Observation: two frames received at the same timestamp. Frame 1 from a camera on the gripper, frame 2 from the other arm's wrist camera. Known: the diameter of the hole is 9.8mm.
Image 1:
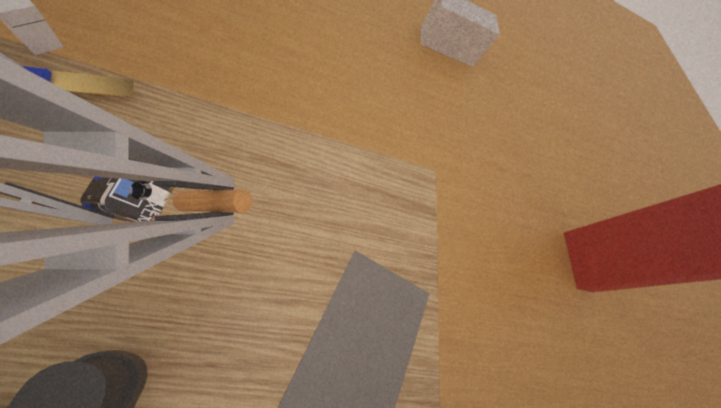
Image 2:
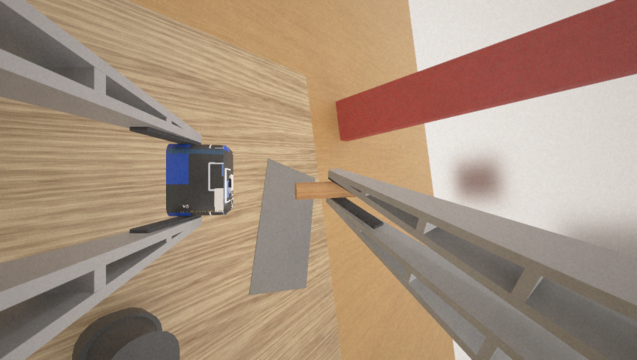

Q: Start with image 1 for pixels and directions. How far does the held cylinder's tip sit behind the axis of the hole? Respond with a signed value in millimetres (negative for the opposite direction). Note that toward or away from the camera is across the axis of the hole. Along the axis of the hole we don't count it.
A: 0.3

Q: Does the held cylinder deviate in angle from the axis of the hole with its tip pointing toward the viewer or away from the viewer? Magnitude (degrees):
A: 0°

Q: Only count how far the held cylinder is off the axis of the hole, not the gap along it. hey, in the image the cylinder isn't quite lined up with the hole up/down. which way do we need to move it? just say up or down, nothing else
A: up

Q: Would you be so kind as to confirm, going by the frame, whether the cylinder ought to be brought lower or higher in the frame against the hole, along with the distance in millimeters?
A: Higher, 4.2 mm

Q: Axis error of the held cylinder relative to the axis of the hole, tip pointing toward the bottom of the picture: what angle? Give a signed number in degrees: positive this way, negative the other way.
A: 2

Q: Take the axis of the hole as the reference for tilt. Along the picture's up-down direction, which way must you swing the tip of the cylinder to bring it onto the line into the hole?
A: Upward
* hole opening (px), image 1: (141, 190)
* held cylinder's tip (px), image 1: (183, 201)
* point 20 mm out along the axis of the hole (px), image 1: (165, 191)
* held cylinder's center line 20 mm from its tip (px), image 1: (213, 201)
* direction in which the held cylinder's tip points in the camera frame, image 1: [-0.91, -0.01, 0.42]
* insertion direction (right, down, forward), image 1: [-0.91, -0.04, 0.42]
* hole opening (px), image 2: (230, 184)
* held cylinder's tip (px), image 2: (295, 191)
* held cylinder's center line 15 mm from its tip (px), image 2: (323, 190)
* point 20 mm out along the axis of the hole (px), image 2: (271, 184)
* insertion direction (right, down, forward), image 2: [-0.98, 0.00, -0.21]
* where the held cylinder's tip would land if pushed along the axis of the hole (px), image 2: (230, 191)
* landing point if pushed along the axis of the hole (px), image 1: (141, 198)
